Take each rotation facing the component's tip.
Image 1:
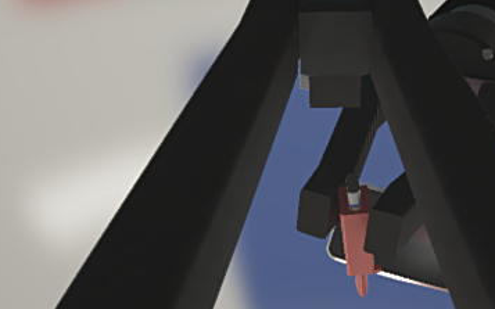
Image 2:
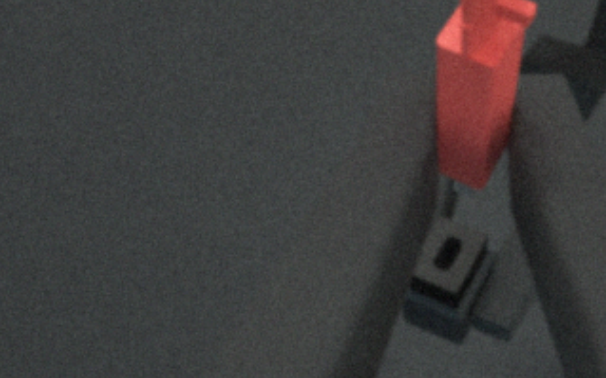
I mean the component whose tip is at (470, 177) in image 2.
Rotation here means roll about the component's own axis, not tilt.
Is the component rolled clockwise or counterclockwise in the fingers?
Counterclockwise
